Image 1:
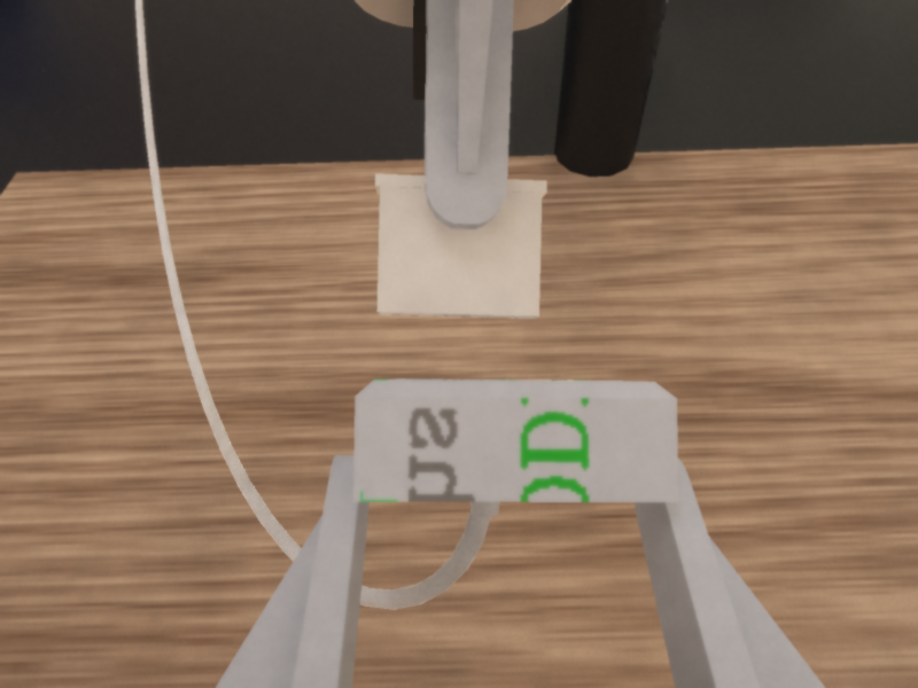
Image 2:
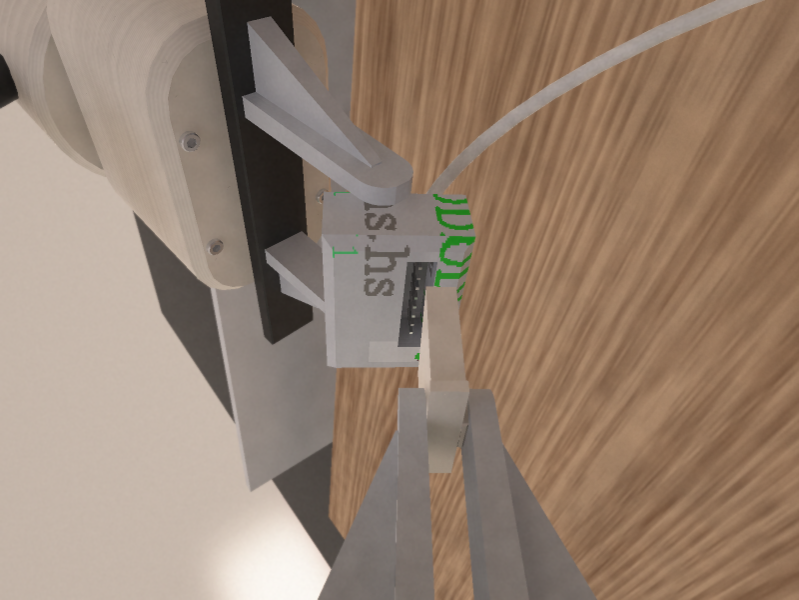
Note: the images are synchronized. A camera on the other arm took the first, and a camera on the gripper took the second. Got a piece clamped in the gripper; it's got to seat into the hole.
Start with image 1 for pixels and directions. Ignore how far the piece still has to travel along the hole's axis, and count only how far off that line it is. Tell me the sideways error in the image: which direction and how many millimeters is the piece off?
Left, 4.8 mm
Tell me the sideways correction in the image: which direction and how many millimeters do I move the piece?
Right, 4.8 mm
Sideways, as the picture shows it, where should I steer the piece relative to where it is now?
Further right
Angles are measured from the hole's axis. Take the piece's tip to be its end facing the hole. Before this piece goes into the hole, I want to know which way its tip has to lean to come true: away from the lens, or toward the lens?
Toward the lens
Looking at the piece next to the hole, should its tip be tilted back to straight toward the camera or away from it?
Its tip should be tilted back toward the camera.
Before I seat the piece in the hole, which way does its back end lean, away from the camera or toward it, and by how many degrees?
Toward the camera, by 3 degrees.
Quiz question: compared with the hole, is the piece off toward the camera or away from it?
Away from it
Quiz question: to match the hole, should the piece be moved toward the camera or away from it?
Toward it
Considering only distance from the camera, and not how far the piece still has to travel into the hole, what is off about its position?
It is too far from the camera
